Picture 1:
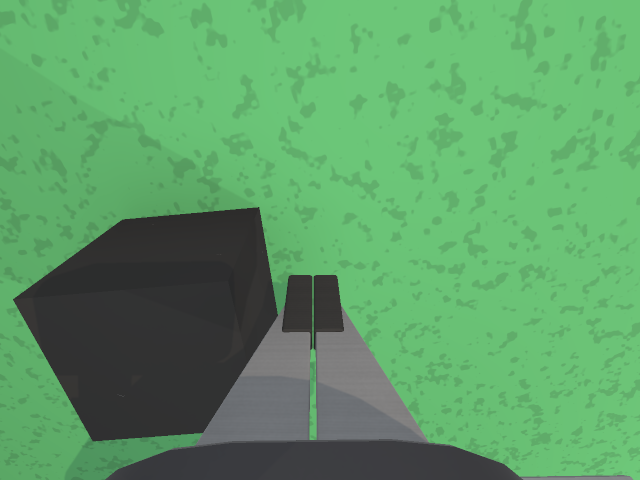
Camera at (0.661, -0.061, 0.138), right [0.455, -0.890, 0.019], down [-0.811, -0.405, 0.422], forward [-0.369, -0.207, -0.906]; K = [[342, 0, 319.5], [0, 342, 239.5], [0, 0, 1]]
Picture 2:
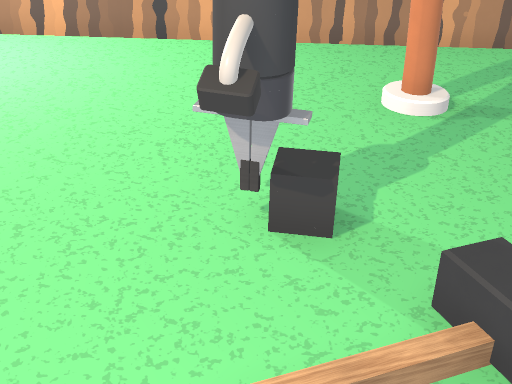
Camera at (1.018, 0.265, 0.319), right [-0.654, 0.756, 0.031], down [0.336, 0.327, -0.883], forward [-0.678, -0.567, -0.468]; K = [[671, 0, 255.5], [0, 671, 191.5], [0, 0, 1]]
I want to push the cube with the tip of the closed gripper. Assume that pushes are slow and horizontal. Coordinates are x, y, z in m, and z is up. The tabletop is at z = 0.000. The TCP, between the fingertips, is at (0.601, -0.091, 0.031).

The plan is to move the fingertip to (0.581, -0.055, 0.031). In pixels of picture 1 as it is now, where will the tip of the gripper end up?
(201, 287)

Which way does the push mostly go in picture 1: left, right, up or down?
left

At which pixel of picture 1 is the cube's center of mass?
(184, 312)

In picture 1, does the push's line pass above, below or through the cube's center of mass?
Above it

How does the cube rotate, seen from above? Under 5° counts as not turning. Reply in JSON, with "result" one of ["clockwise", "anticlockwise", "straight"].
{"result": "anticlockwise"}

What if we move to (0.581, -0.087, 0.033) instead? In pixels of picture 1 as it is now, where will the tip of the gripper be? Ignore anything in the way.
(279, 321)

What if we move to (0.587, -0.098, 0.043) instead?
(312, 340)

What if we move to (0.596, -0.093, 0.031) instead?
(311, 294)

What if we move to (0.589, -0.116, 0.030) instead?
(356, 331)
